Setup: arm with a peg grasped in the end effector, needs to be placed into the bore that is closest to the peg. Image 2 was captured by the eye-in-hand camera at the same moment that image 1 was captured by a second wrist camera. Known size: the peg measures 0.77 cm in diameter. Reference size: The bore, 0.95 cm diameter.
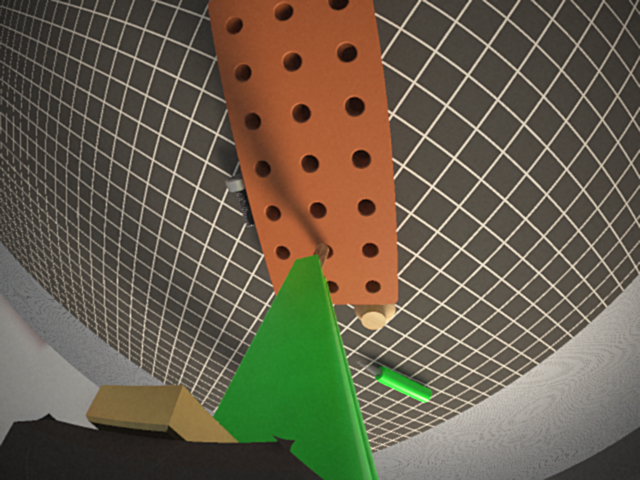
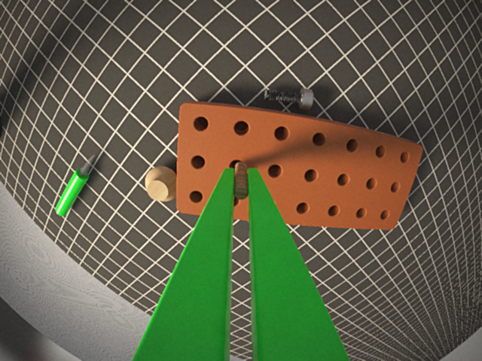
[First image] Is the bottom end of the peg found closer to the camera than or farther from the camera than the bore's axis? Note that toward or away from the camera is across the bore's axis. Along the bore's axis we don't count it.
closer
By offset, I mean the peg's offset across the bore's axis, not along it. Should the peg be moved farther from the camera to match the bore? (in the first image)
Yes
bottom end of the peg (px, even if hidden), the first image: (322, 248)
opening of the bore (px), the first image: (324, 251)
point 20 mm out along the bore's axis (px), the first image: (317, 271)
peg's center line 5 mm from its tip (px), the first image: (320, 253)
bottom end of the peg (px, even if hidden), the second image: (240, 166)
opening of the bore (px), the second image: (236, 166)
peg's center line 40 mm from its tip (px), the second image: (240, 191)
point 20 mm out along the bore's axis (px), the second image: (236, 177)
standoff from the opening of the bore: 0.0012 m
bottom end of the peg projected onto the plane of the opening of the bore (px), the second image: (240, 166)
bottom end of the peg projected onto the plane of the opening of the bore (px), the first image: (322, 247)
